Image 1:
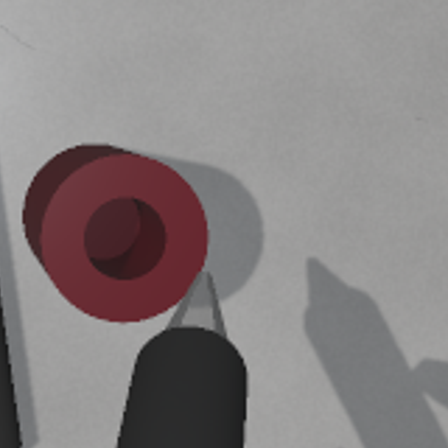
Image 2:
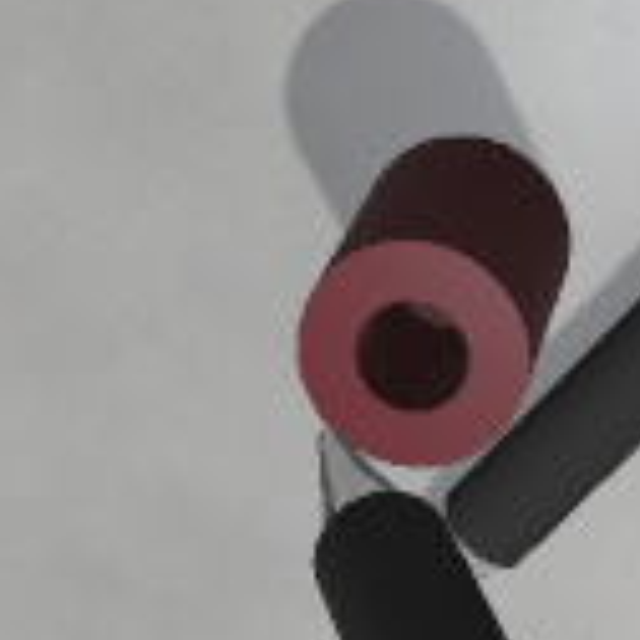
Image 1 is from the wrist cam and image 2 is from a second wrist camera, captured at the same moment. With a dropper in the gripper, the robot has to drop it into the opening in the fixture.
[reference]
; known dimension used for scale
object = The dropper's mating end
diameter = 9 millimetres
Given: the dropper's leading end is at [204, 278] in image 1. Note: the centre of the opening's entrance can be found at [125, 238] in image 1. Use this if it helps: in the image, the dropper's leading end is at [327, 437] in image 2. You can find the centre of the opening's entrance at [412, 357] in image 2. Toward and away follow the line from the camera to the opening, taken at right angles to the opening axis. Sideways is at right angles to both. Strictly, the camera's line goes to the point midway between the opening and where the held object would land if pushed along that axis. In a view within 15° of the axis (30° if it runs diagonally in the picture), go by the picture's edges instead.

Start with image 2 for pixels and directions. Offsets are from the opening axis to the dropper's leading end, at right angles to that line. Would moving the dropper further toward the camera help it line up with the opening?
No

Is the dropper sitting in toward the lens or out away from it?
in

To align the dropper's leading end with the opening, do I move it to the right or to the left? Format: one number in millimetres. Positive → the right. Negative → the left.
4

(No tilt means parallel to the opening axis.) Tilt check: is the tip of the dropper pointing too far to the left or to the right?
left

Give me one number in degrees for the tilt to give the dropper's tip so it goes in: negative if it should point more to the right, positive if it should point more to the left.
-20°
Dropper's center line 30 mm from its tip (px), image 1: [186, 407]
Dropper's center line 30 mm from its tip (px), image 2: [399, 590]
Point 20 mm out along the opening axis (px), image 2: [374, 438]
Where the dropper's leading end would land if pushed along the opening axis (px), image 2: [389, 312]
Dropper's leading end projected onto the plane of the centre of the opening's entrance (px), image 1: [159, 247]
